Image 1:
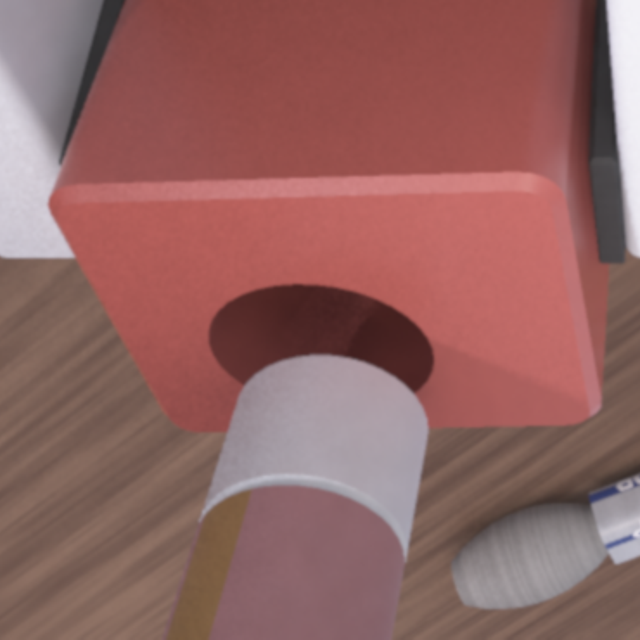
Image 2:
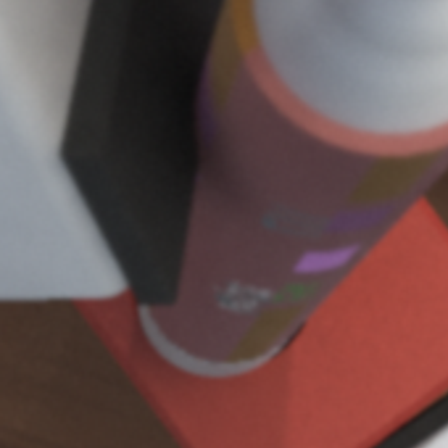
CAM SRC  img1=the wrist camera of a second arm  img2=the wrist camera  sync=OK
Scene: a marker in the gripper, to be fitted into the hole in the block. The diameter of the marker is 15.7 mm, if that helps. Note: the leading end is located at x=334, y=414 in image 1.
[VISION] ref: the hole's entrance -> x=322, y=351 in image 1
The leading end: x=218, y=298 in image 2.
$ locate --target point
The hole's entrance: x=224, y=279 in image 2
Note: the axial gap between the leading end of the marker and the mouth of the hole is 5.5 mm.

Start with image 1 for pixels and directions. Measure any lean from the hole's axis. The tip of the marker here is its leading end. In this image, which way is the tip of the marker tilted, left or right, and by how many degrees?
Right, 2 degrees

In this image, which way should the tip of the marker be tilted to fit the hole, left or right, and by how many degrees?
Left, 2 degrees

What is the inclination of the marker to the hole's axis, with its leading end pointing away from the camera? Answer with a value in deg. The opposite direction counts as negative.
11

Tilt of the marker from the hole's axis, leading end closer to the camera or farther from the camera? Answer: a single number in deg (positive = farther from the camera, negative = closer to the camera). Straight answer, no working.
11

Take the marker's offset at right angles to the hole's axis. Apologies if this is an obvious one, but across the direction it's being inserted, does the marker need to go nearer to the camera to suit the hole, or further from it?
nearer

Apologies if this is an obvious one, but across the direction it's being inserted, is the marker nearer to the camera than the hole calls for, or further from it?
further

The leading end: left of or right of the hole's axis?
Right

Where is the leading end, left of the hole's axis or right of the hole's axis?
Right
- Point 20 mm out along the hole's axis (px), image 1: x=276, y=570
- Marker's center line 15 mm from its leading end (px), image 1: x=298, y=562
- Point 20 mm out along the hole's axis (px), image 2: x=203, y=271
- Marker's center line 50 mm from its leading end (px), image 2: x=263, y=221
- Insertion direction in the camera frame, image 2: [-0.13, 0.14, 0.98]
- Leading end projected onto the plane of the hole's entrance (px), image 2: x=224, y=300
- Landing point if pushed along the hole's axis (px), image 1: x=345, y=359
